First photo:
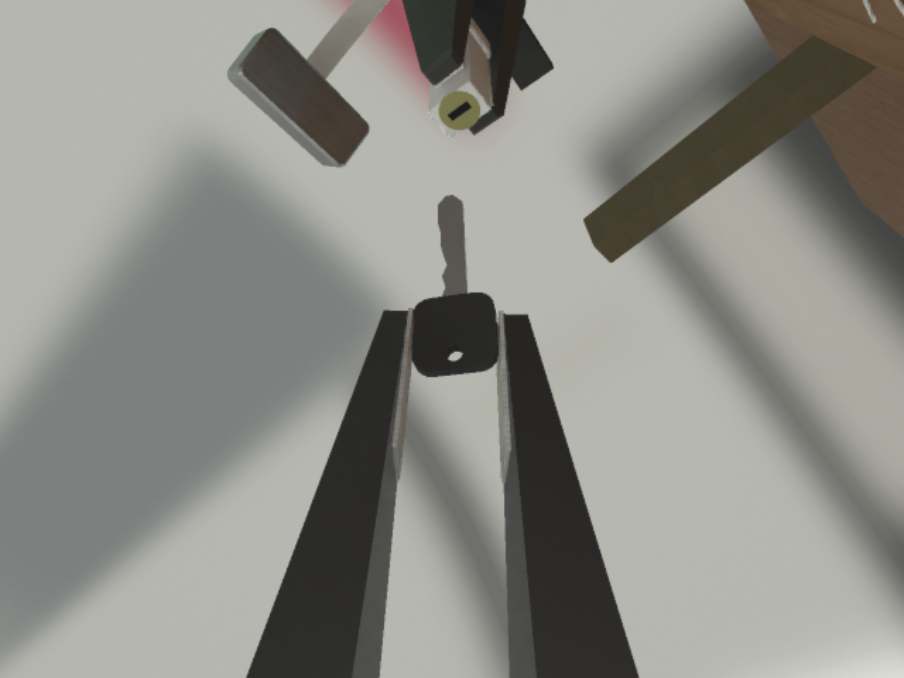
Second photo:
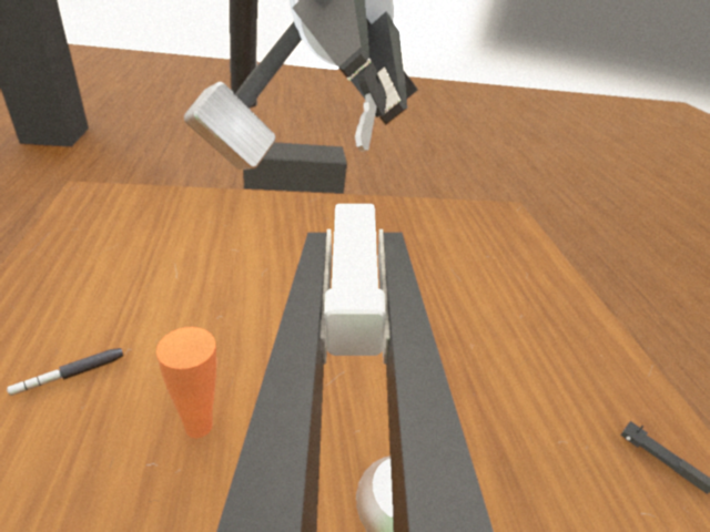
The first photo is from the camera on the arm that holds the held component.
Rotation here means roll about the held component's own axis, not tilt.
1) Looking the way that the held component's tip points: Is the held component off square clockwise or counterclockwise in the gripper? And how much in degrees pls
12° counterclockwise
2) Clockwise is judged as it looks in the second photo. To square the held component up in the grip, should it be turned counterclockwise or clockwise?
counterclockwise
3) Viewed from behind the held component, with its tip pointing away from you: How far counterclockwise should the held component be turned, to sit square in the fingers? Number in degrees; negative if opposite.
-12
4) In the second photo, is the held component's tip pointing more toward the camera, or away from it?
toward
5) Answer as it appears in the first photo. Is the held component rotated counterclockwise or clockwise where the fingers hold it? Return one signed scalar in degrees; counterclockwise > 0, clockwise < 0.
12
